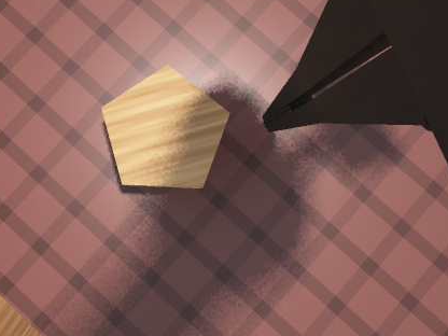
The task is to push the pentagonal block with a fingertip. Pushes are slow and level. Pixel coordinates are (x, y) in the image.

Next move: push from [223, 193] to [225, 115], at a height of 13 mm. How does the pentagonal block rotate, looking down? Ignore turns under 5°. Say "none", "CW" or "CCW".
CCW
